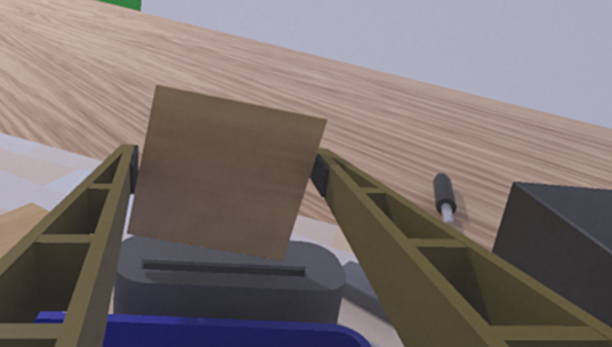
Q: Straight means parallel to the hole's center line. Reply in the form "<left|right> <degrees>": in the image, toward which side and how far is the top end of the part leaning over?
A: right 8
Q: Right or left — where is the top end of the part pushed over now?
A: It is pushed over to the right.
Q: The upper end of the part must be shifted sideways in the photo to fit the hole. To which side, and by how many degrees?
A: Left, 8°
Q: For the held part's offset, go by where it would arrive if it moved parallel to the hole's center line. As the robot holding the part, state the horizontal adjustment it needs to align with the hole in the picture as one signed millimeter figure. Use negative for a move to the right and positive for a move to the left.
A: -6.2 mm
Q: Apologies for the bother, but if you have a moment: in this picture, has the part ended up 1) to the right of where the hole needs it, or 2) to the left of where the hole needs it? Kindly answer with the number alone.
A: 2
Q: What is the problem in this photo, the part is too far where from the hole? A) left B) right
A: A
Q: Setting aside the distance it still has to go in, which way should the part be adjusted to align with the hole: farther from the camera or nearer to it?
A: Nearer
